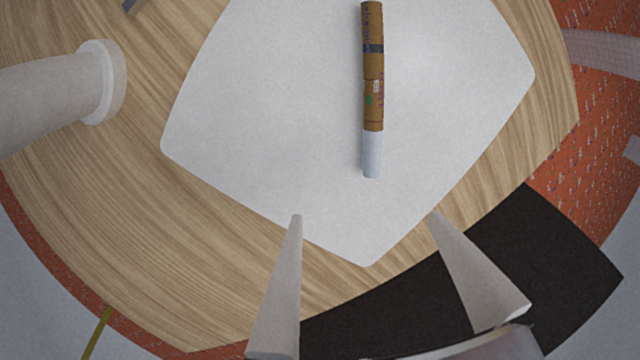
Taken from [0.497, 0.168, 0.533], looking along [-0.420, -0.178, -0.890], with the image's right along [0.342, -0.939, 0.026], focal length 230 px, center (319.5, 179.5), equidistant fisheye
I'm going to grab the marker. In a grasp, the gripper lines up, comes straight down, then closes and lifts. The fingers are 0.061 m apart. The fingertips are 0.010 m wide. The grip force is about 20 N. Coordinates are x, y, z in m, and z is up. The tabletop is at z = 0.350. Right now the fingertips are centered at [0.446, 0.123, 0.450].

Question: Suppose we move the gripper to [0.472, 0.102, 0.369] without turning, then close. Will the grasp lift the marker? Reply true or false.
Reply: false
